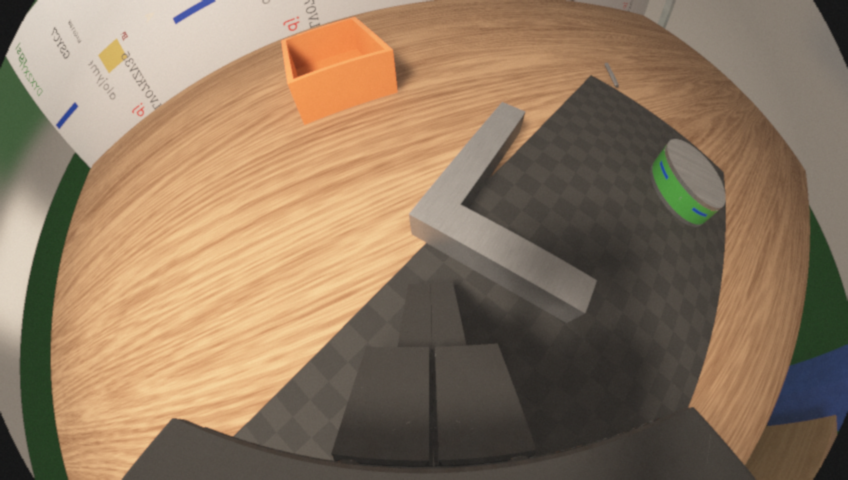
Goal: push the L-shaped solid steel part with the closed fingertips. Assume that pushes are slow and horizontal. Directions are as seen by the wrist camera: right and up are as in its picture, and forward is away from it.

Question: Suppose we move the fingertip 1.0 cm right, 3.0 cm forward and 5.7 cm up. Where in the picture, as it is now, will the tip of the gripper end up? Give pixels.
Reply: (444, 205)

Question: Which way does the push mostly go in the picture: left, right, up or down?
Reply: up

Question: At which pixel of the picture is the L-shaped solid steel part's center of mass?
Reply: (491, 199)

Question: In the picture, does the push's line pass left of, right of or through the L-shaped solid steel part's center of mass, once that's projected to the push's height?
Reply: Left of it

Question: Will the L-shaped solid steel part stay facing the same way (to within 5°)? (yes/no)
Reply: no

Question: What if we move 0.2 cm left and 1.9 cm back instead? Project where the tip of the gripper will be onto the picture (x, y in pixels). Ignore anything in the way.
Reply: (427, 303)

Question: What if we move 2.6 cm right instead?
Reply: (475, 295)

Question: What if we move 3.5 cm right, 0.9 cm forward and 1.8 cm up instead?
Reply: (486, 264)
